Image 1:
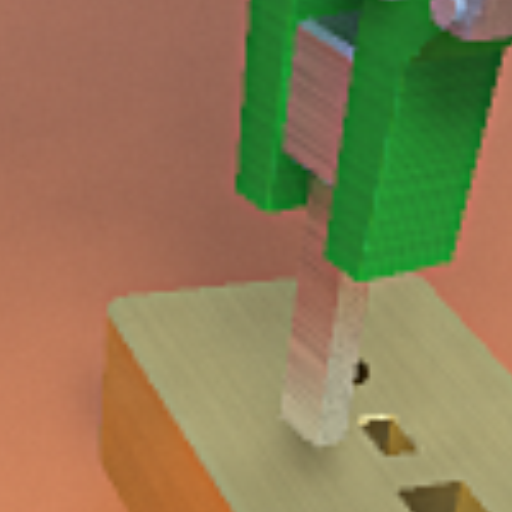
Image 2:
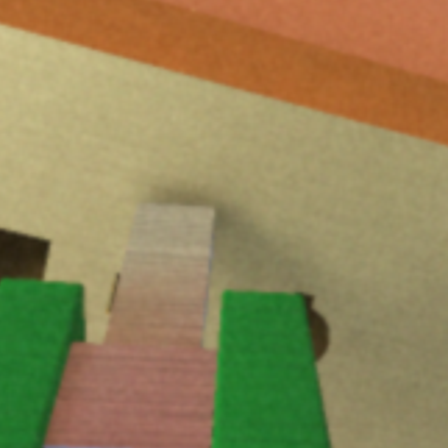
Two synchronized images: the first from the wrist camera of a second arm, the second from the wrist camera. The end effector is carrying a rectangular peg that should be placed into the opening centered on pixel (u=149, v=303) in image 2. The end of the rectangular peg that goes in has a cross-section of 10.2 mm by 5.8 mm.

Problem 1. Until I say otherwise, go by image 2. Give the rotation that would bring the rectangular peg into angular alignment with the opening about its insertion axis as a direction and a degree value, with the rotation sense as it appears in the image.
clockwise 11.9 deg
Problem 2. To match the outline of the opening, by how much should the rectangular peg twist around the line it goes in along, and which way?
Clockwise, 11.9°.
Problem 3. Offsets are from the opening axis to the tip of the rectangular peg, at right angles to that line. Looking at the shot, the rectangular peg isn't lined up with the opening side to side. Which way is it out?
Right
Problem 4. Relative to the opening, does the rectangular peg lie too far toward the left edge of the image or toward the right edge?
It lies too far toward the right edge.
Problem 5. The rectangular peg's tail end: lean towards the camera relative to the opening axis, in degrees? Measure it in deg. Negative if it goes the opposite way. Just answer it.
0.0
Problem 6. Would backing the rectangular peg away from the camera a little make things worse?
No
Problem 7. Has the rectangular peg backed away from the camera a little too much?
No
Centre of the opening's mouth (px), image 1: (389, 434)
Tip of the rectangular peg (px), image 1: (312, 429)
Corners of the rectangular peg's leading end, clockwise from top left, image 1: (279, 418), (308, 409), (344, 441), (315, 449)
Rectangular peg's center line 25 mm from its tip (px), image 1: (331, 291)
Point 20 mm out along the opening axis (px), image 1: (408, 328)
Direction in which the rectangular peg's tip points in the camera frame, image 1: [-0.10, 0.75, 0.65]
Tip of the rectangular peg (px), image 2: (176, 224)
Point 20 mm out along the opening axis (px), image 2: (136, 375)
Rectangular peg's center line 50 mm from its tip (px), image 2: (141, 428)
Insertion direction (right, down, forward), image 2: [-0.03, -0.51, 0.86]
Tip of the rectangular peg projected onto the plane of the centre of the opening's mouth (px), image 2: (177, 216)
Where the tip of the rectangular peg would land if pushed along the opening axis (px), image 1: (310, 443)
